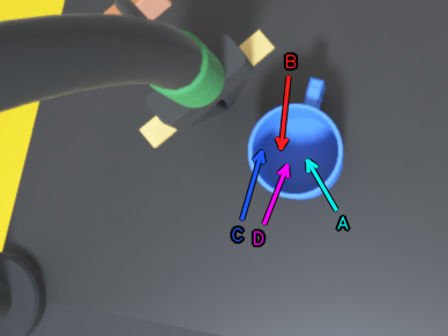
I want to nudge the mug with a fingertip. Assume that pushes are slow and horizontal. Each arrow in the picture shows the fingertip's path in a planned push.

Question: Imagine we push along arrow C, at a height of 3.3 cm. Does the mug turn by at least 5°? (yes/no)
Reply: yes

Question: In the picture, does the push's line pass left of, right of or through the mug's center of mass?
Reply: Left of it

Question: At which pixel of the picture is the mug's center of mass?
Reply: (300, 148)

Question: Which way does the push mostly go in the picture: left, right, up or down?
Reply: up
